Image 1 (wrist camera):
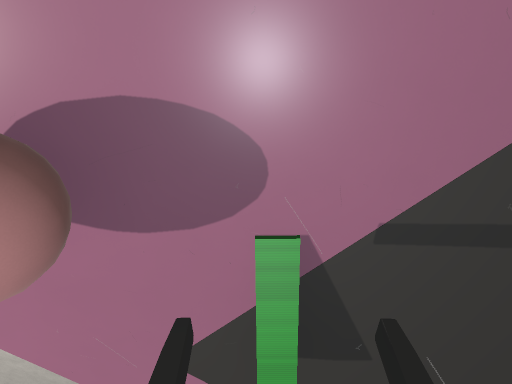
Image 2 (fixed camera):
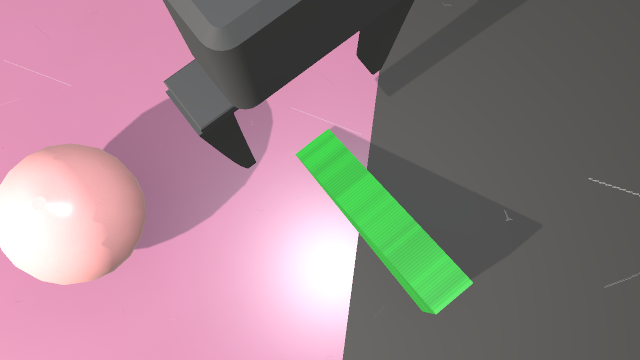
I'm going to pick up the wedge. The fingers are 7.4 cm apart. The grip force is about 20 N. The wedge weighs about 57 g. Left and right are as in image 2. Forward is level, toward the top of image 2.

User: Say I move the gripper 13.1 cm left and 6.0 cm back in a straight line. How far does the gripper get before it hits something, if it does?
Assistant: About 6.6 cm
